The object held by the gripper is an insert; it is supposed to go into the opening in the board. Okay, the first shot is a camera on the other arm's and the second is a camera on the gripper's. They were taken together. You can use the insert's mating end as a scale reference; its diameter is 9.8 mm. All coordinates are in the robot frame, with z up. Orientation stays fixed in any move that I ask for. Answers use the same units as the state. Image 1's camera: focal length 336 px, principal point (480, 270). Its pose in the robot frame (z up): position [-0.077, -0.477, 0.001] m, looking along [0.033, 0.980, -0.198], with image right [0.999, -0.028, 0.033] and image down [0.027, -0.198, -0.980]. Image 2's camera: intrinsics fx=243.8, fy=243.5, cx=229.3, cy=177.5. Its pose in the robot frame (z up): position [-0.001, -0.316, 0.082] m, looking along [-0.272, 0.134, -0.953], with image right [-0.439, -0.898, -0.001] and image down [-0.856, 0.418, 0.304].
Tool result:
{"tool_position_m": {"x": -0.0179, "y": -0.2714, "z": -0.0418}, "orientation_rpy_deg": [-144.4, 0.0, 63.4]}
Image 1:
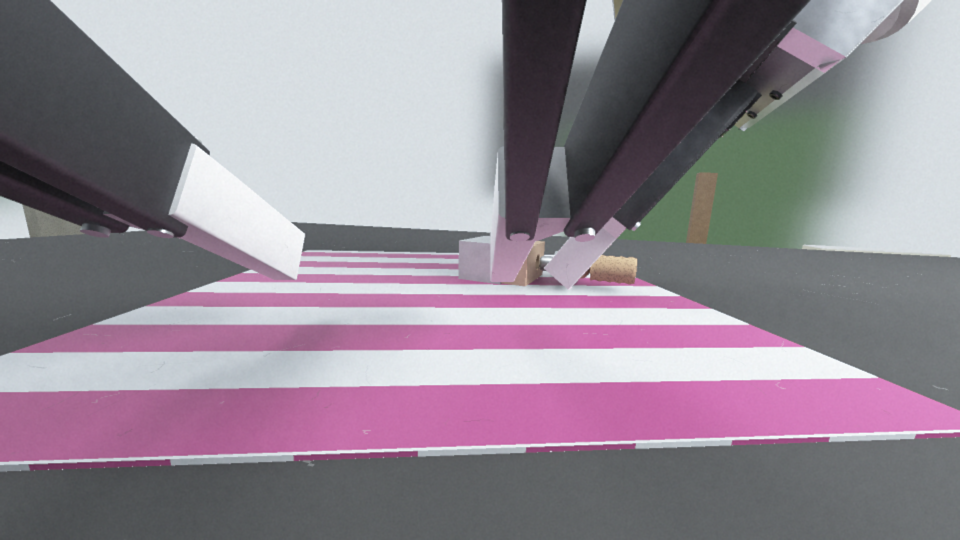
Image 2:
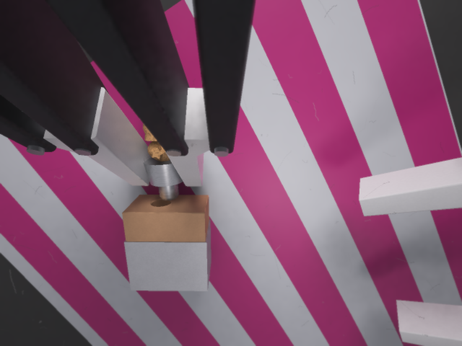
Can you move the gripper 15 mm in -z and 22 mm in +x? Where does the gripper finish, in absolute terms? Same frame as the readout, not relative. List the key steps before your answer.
Now at {"x": -0.0179, "y": -0.2714, "z": -0.0418}
Move by {"x": 0.0220, "y": 0.0000, "z": -0.0150}
x: -0.0179 + 0.0220 = 0.0041
y: -0.2714 + 0.0000 = -0.2714
z: -0.0418 - 0.0150 = -0.0568
Answer: {"x": 0.0041, "y": -0.2714, "z": -0.0568}
